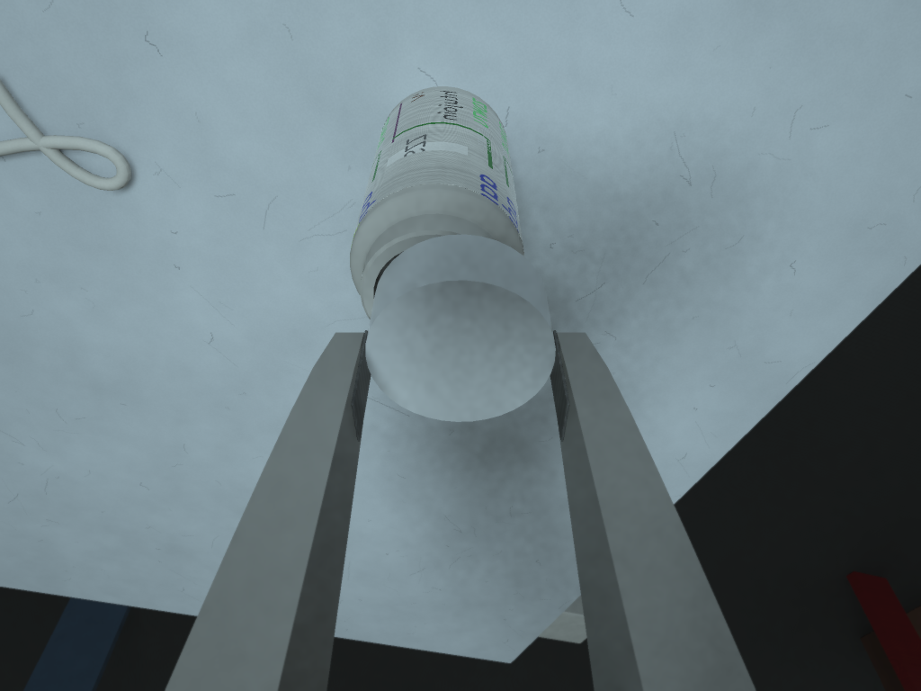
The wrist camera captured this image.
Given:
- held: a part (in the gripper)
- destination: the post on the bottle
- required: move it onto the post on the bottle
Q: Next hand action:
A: Shift the part 7 mm to the left and 1 mm nearer to the camera. Then slide it straight on.
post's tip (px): (435, 298)
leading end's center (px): (460, 309)
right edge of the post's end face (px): (508, 300)
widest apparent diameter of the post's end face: 146 px
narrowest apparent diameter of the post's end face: 117 px
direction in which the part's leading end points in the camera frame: [0.00, -0.66, 0.75]
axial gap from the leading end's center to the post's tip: 4 mm
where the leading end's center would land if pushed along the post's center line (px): (460, 301)
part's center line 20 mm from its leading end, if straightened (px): (460, 354)
